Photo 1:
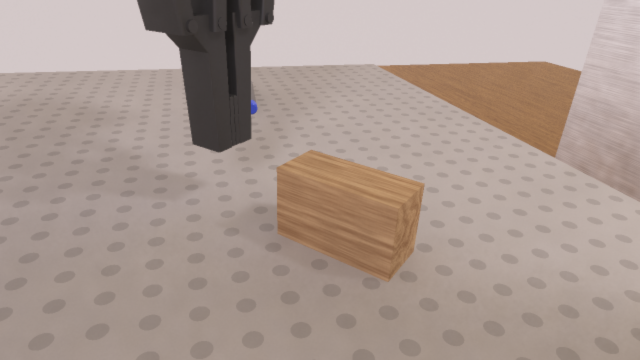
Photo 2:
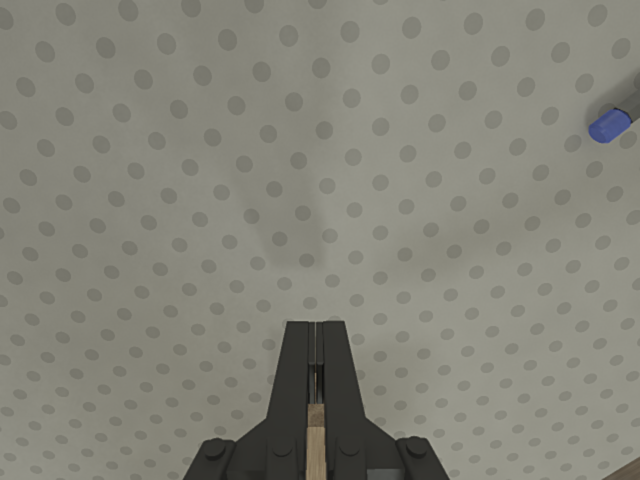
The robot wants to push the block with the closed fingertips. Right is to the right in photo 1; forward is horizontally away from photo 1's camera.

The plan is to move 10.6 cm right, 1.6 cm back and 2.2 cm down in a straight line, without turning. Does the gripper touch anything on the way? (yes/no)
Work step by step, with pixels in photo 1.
Path of the gripper's tip: [222, 141] to [449, 206]
Height above the table: 2.9 cm to 0.7 cm
After 3.7 cm, a finger hits the block at [301, 154].
Answer: yes
